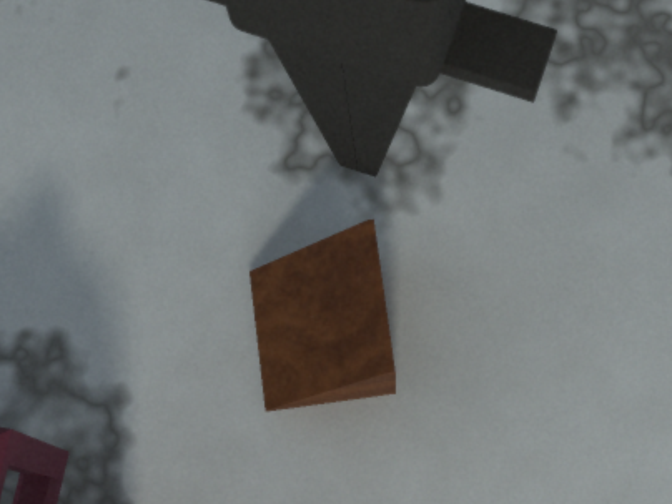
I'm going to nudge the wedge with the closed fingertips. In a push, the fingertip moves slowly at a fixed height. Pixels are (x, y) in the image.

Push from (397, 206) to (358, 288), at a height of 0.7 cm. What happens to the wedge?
It slides along with almost no turn.
